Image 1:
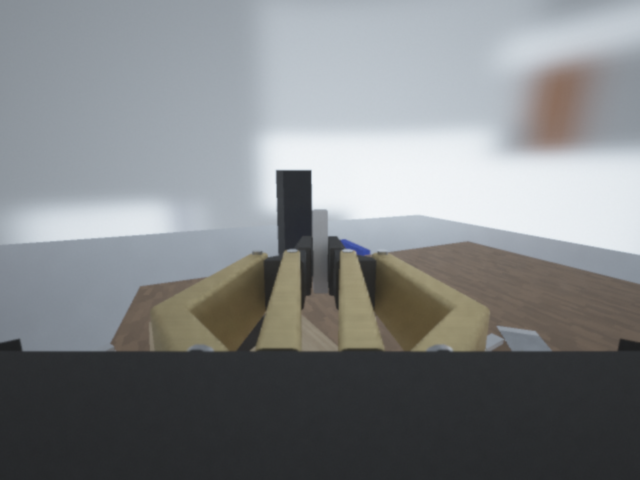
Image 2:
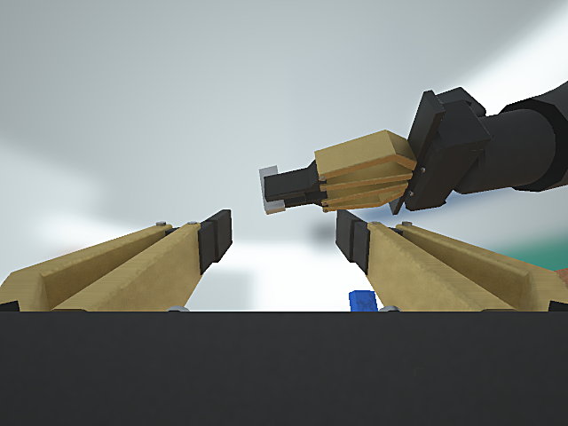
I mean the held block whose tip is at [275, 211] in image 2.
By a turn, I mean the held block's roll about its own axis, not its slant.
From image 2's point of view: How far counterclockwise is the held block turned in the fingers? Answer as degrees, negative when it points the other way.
-2
